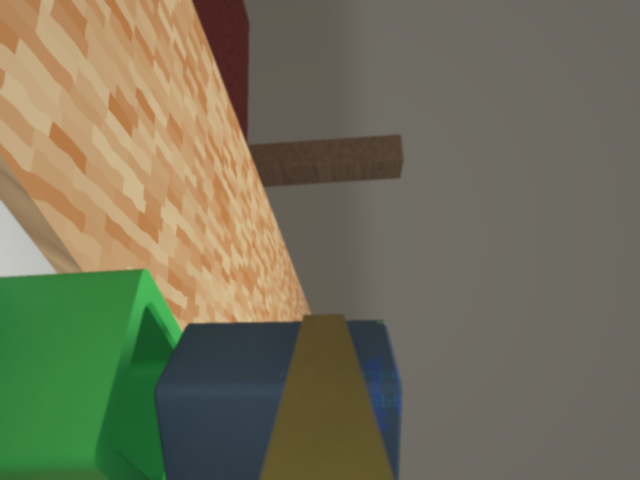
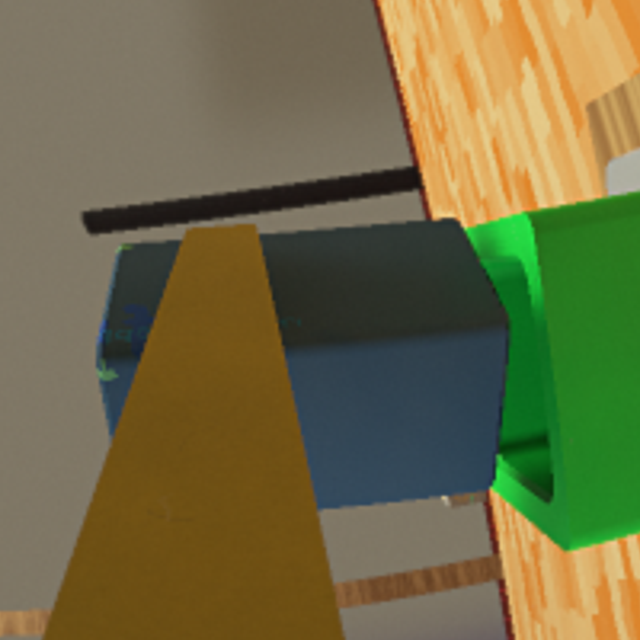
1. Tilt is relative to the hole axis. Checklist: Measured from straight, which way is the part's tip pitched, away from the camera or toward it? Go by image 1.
The tip is pitched 3° toward the camera.
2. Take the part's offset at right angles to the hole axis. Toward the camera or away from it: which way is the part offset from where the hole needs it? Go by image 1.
Away
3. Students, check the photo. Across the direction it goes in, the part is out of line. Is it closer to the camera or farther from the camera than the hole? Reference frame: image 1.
Farther
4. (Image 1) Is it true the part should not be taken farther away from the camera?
Yes
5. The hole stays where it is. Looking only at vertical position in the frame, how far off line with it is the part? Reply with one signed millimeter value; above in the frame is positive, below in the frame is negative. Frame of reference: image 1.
-2.7 mm
